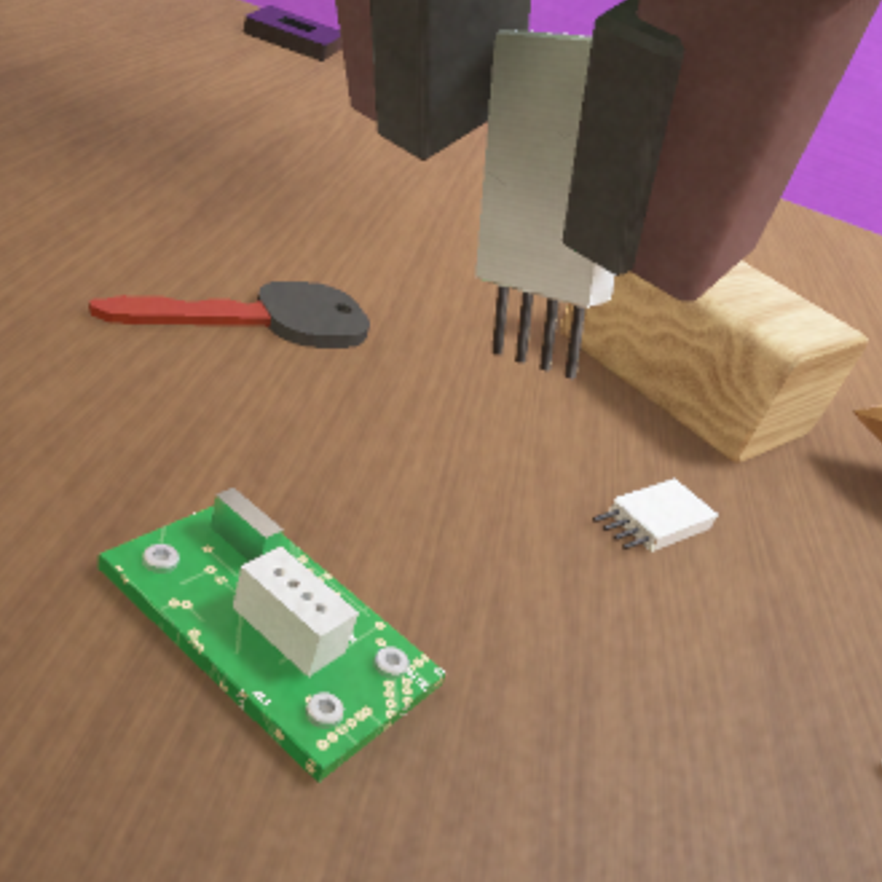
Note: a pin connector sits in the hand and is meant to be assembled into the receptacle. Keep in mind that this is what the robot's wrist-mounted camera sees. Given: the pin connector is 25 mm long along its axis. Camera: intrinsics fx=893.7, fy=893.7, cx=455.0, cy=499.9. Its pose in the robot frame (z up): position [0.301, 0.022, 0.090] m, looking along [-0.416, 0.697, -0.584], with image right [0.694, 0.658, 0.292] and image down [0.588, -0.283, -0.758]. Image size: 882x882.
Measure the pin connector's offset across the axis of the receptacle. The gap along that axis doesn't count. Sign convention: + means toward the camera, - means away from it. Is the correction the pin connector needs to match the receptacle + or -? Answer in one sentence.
The correction is -.
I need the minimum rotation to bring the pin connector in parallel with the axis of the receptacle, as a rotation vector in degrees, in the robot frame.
[-2, 16, 0]
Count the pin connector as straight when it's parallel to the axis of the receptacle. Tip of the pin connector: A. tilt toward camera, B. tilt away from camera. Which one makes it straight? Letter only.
B
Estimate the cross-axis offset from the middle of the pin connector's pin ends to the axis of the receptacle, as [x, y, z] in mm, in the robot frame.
[-18.9, 0.2, 0.0]
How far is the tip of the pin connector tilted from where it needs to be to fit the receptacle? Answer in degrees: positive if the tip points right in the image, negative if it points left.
+14°
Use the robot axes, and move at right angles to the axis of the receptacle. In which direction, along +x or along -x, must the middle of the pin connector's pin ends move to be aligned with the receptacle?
-x
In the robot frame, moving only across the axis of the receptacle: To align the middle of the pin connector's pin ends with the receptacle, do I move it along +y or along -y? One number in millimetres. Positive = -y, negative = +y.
0
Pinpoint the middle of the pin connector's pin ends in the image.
x=532, y=364
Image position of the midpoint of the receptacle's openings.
x=299, y=589
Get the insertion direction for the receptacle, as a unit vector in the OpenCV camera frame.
[-0.29, 0.76, 0.58]
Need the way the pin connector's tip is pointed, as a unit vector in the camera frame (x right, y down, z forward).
[-0.07, 0.88, 0.47]
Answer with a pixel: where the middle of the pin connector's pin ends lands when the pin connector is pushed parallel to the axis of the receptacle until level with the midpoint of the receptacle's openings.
x=400, y=692
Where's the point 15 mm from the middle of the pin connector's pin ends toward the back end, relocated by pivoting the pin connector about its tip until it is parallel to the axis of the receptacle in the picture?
x=599, y=199
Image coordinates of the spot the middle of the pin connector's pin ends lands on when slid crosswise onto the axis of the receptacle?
x=389, y=260
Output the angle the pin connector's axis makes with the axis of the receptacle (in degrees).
16 degrees
